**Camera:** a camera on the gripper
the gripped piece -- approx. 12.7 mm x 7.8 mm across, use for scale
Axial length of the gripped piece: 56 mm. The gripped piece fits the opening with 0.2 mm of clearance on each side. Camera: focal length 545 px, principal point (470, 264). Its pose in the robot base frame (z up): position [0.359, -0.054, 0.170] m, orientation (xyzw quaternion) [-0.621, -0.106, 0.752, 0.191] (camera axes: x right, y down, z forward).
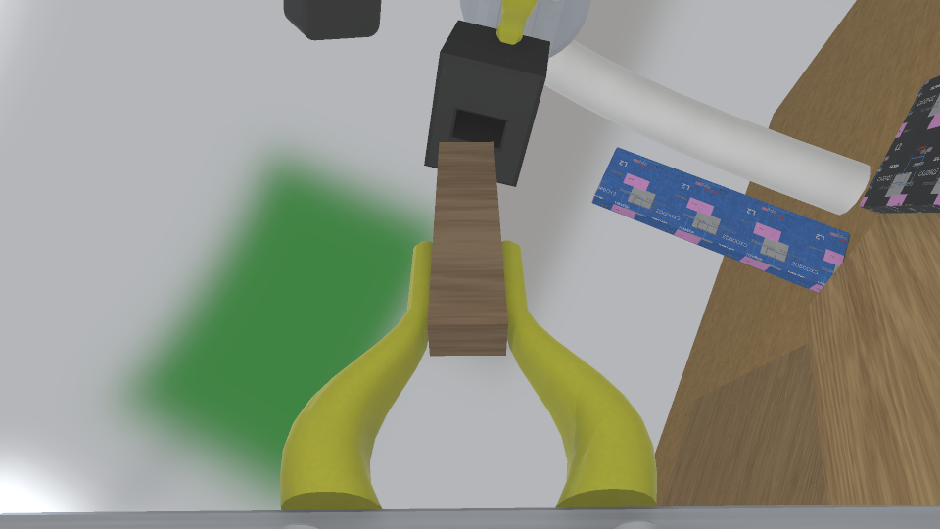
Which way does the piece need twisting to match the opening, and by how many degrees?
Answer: Clockwise, 10.0°
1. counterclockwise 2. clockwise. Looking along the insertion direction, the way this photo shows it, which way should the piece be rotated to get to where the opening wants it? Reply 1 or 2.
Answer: 2
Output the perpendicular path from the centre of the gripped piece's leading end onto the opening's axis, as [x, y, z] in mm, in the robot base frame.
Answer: [-1.5, -1.1, -0.7]
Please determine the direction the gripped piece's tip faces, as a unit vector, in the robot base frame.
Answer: [-0.61, 0.67, 0.43]
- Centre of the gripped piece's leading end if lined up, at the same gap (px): (467, 163)
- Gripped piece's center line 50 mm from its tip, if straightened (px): (420, 300)
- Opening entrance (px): (478, 130)
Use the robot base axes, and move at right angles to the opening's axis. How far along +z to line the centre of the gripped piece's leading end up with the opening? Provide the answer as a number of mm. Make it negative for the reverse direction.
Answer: -0.7
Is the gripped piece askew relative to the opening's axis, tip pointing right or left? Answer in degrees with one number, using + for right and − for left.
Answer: -9.6
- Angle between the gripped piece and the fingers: 0.0 deg
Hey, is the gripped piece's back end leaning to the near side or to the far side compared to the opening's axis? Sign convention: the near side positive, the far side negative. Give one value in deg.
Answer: -0.3
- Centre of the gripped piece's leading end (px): (466, 156)
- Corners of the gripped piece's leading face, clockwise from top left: (439, 142), (493, 141), (492, 170), (440, 170)
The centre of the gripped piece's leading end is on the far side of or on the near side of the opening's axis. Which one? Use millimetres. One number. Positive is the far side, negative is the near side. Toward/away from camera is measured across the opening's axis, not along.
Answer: -1.8
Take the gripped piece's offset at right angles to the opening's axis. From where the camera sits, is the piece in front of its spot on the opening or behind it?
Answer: in front
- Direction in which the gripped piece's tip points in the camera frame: [-0.01, -0.68, 0.74]
